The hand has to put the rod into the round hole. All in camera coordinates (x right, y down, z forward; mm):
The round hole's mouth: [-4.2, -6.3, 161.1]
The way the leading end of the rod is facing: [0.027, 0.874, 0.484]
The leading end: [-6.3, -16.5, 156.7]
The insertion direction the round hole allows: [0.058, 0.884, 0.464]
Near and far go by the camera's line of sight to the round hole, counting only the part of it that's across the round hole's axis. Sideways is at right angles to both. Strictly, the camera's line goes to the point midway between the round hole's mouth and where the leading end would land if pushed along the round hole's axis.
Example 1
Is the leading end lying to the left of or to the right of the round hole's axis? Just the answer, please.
Left

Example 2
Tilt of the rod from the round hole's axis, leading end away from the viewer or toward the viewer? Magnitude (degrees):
1.4° away

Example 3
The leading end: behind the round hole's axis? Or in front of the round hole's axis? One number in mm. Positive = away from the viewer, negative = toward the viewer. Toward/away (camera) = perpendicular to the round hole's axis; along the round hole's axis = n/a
0.9

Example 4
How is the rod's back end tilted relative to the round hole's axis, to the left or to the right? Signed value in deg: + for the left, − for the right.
-1.7
